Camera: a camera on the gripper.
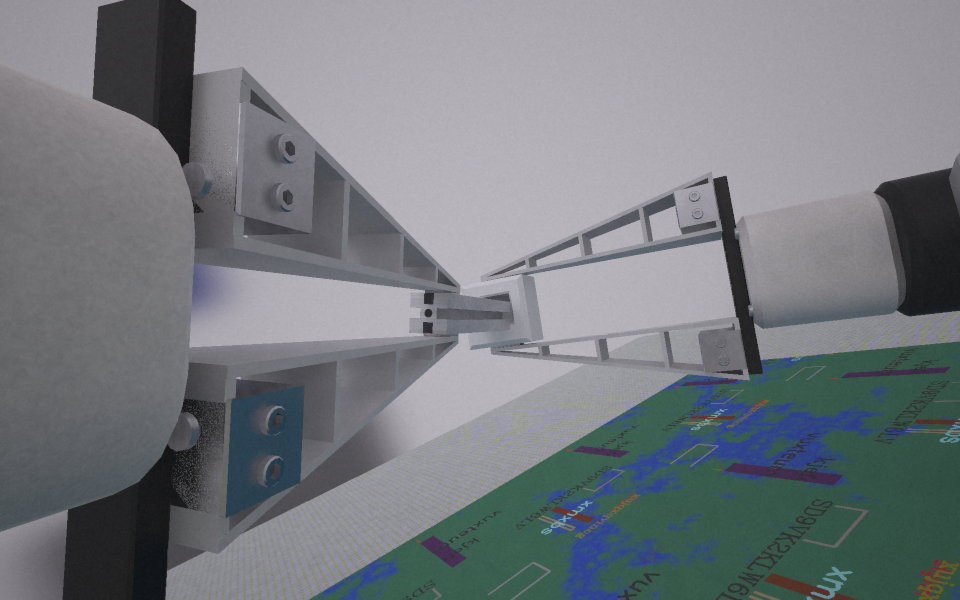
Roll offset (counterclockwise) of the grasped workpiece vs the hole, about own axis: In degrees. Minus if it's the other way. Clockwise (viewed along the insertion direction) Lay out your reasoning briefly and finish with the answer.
Across its tip, its midline runs from (496, 329) to (497, 301)
Matched to the hole, that would run from (498, 329) to (494, 301)
So it's rolled about 11° clockwise
Final answer: -11
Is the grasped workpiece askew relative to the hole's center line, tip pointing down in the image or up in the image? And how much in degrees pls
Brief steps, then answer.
Tip at (496, 315)
50 mm back along its center line: (464, 314)
If it were straight, that would be at (457, 316)
The difference has a component of 2.0 px up in the image
At about 2.26 px/mm, that's 2.0 / 2.26 = 0.9 mm
Its tail end leans asin(0.9 / 50) = 1° that way, so its tip points down in the image
Final answer: down, 1 degree
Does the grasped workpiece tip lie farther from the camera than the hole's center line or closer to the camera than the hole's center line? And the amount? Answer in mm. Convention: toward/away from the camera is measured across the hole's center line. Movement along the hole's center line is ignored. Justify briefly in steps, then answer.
Tip at (496, 315), hole at (496, 310)
Gap along the axis ≈ 0.8 mm
Pushed straight in, it lands at (497, 315)
Its miss has a component of 0.5 px closer to the camera
Scale that way ≈ 1.73 px/mm
Offset = 0.5 / 1.73 = 0.3 mm
Final answer: closer, 0.3 mm
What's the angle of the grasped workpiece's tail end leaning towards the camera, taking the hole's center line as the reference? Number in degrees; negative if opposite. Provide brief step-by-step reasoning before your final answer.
If it were straight, the grasped workpiece would be seen about 21° from end-on
It's seen about 17° from end-on
Its tail end leans 21 - 17 = 4° closer to the camera, so its tip points farther from the camera
Final answer: 4
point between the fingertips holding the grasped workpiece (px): (451, 314)
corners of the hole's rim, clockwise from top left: (481, 297), (508, 293), (512, 322), (485, 326)
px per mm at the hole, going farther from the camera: 1.7
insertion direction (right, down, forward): [0.38, 0.02, 0.92]
